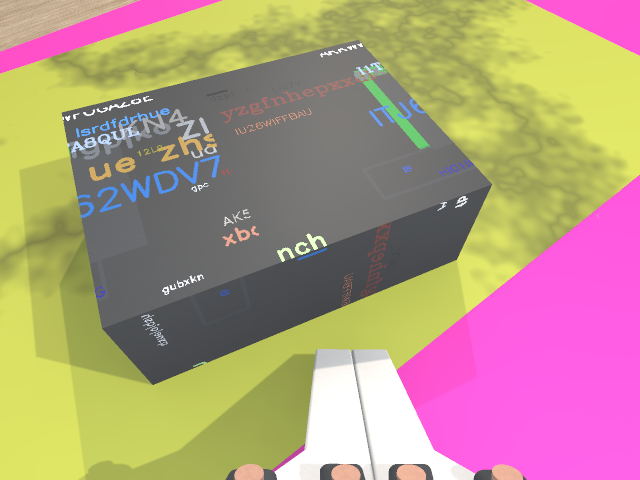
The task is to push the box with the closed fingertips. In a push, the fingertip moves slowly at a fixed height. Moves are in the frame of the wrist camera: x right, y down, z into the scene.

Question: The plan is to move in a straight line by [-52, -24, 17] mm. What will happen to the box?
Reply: It slides, and turns clockwise by about 30° (seen from above).

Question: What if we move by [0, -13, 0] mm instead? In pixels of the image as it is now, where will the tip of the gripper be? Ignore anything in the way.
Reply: [351, 318]
